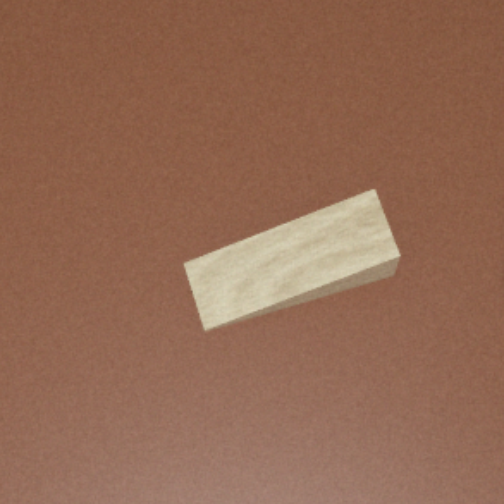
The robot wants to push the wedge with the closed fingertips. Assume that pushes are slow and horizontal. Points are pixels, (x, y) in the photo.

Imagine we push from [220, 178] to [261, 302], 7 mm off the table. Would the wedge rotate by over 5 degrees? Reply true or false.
true
